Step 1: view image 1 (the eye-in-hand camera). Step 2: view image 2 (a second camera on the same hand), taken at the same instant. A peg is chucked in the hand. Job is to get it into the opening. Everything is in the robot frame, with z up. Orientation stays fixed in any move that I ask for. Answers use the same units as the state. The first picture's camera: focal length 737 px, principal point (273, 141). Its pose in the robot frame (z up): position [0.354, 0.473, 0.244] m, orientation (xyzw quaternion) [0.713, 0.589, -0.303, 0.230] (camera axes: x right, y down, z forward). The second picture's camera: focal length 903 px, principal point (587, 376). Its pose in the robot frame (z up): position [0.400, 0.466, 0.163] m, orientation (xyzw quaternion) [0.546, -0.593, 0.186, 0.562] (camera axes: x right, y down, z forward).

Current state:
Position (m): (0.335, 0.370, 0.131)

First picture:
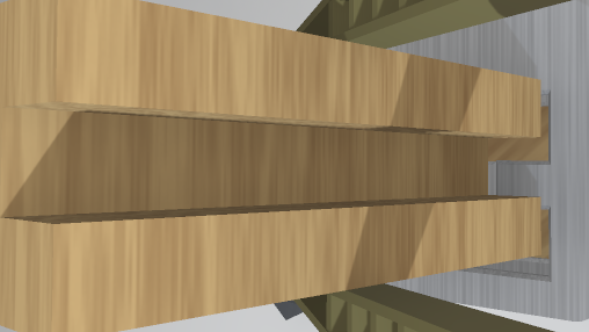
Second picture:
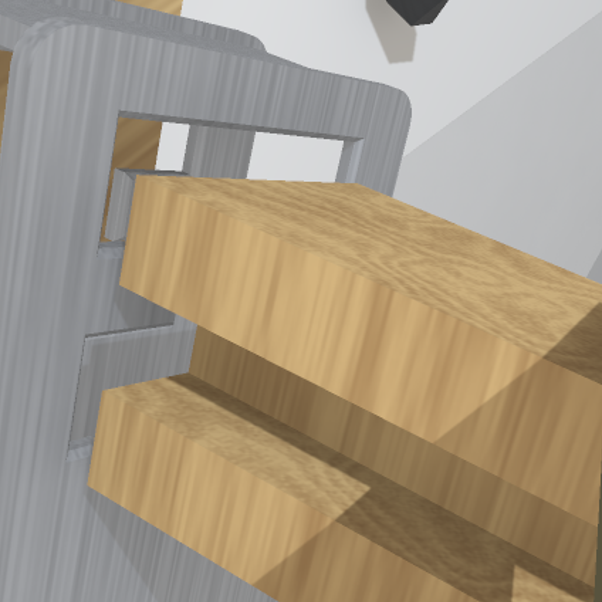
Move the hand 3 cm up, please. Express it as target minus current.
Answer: (0.000, 0.000, 0.030)
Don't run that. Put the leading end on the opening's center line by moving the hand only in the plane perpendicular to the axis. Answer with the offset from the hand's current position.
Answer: (0.004, -0.002, 0.000)
